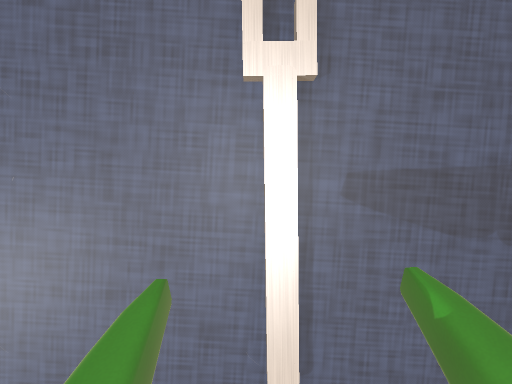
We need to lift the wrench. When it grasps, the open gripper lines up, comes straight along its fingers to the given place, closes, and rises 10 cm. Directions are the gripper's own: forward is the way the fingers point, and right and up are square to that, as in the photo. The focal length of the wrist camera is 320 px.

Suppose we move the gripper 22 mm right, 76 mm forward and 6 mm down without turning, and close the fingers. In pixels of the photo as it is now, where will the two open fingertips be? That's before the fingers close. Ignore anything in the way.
[237, 196] and [381, 189]

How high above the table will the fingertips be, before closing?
25 mm

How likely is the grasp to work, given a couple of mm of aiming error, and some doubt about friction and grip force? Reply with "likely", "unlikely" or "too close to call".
unlikely

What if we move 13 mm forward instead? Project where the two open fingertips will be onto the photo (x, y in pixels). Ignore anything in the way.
[177, 265] and [387, 255]

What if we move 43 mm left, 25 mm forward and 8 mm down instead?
[84, 264] and [275, 256]
